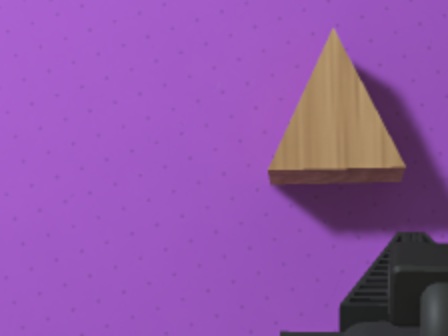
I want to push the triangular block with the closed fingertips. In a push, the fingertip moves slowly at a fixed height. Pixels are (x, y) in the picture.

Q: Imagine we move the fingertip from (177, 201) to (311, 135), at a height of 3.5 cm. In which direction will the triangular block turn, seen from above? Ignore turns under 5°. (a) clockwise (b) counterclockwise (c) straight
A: b
